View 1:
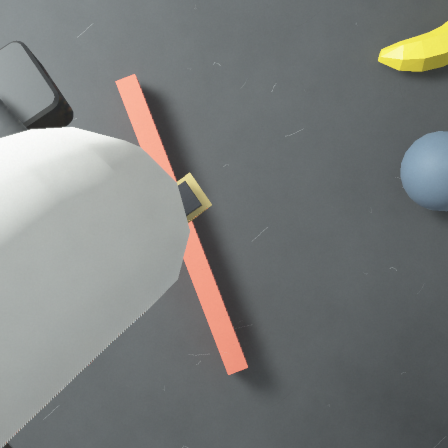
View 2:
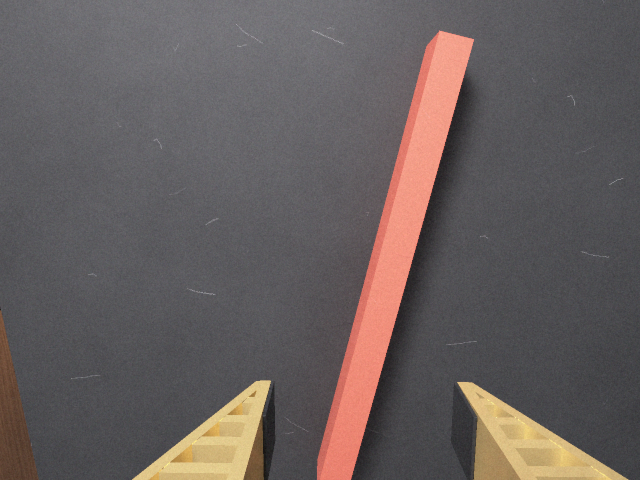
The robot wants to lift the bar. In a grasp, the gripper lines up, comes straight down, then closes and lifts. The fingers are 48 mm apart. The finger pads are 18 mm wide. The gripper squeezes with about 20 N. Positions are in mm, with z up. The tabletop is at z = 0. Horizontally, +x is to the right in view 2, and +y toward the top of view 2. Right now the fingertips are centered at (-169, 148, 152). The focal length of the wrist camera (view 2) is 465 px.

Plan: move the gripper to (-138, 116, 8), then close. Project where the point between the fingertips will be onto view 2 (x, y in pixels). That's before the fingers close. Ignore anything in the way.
(395, 332)

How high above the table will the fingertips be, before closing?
8 mm

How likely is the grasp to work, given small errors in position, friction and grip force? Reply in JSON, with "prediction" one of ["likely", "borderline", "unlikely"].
{"prediction": "unlikely"}

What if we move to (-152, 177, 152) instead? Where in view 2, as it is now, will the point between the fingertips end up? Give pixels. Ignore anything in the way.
(428, 308)

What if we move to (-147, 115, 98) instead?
(405, 415)

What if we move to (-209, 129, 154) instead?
(213, 478)

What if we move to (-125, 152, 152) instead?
(527, 397)
